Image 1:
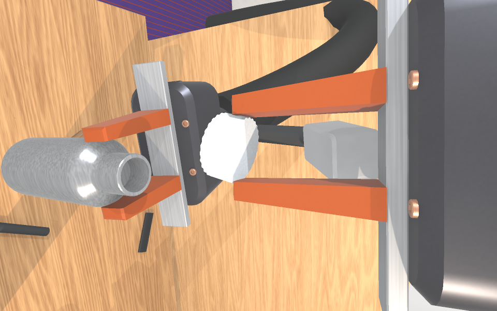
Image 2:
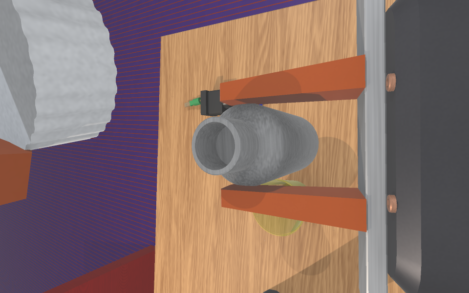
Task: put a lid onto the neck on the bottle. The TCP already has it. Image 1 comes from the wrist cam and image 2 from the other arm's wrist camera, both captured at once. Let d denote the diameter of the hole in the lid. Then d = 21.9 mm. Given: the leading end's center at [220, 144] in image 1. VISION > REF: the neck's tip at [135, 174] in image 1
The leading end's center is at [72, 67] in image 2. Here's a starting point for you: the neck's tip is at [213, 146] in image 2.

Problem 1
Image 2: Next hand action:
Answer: Tilt the lid's tail end 12 degrees up in the image, pivoting on its leading end. Move the lid 1.6 cm down in the image and 0.1 cm farther from the camera. Then push it straight on.
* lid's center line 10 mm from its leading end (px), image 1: [241, 150]
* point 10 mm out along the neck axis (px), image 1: [150, 176]
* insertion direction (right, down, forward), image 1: [-0.90, -0.03, 0.43]
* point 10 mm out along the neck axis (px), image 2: [196, 146]
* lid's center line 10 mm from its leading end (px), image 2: [2, 65]
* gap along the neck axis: 4.9 cm
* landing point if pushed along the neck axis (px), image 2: [219, 102]
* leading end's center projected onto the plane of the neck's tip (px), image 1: [134, 143]
